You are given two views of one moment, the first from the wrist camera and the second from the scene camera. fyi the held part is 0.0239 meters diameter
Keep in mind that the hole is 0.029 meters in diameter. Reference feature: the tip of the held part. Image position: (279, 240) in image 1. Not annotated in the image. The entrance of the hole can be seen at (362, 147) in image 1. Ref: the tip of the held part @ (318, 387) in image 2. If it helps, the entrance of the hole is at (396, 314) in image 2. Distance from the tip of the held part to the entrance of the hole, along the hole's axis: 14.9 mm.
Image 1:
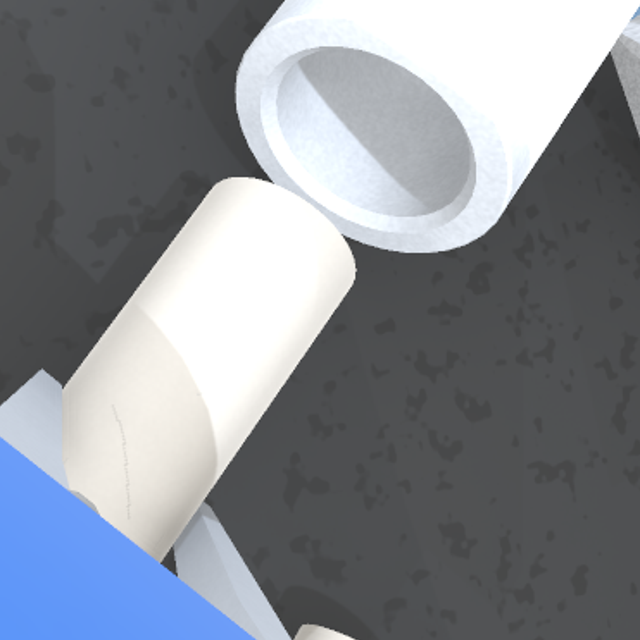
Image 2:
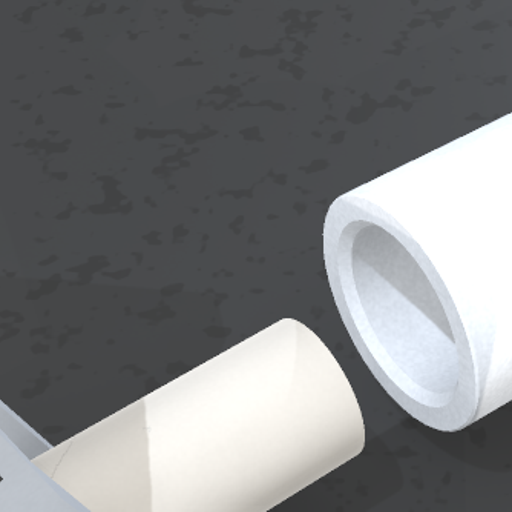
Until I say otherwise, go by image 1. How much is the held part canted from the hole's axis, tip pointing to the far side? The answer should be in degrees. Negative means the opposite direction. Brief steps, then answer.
If it were straight, the held part would be seen about 59° from end-on
It's seen about 61° from end-on
Its back end leans 61 - 59 = 2° to the far side, so its tip points to the near side
Answer: -2

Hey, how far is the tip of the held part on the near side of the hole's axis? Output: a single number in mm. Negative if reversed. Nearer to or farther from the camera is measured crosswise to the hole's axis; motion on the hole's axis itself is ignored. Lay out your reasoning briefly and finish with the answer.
Image 1: tip at (279, 240), hole at (362, 147)
Image 2: tip at (318, 387), hole at (396, 314)
Let g be the gap along the axis, d the offset away from image 1's camera, and s the offset to the right in image 1
s ≈ -1.8 mm
In image 1 it looks 15.7 mm out along the axis: 0.79 g + 0.61 d = 15.7
In image 2 it looks 4.3 mm across the axis (down is positive): 0.83 d + 0.56 s = 4.3
Solving: g = 14.9 mm, d = 6.4 mm
Answer: -6.4
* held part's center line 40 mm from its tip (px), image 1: (117, 466)
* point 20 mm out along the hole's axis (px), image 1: (284, 254)
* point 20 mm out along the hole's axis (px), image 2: (289, 371)
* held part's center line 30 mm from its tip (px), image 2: (150, 486)
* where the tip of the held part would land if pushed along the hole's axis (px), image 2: (396, 344)
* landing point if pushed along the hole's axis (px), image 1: (334, 164)

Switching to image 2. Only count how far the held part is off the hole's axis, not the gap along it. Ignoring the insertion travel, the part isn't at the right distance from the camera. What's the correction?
Bring it closer to the camera.
